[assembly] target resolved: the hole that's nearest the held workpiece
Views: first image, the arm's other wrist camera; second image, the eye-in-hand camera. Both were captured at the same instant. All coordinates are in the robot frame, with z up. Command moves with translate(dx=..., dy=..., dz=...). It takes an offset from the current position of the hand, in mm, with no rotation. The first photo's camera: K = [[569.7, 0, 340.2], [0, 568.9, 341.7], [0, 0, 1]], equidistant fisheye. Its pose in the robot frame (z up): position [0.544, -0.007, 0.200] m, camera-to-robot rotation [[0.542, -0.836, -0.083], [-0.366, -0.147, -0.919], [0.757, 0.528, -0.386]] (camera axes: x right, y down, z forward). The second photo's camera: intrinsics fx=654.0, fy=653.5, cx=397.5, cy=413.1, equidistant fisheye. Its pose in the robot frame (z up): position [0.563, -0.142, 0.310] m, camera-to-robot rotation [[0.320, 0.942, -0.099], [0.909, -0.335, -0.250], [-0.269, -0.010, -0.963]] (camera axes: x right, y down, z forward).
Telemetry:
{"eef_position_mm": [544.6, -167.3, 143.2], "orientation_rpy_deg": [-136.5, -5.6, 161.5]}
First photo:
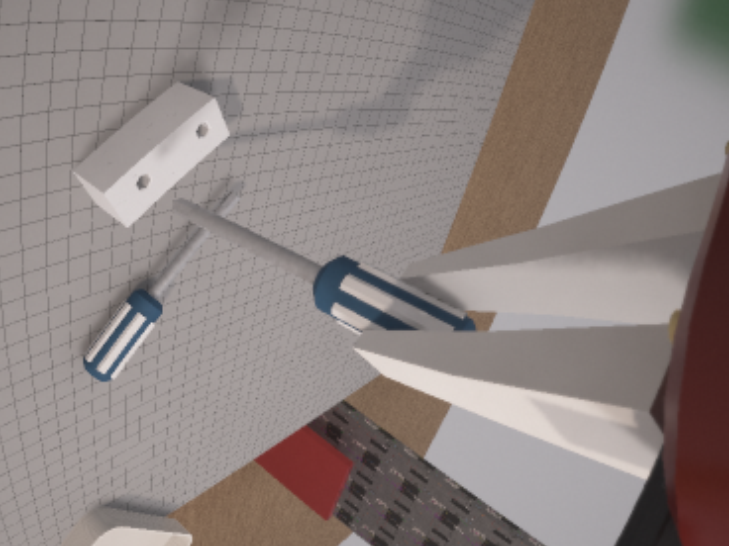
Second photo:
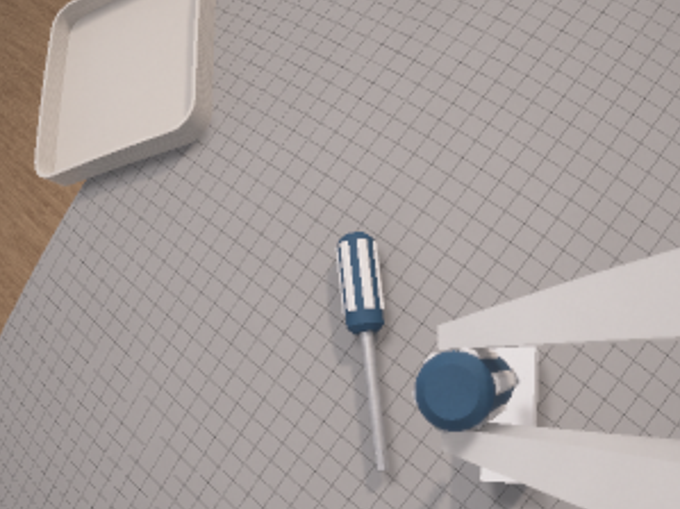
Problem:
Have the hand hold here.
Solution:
translate(dx=0.0, dy=0.0, dz=0.0)

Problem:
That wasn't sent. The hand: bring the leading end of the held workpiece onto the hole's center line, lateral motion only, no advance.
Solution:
translate(dx=0.4, dy=-1.7, dz=0.0)

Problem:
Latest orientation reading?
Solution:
[-136.5, -5.6, 161.5]
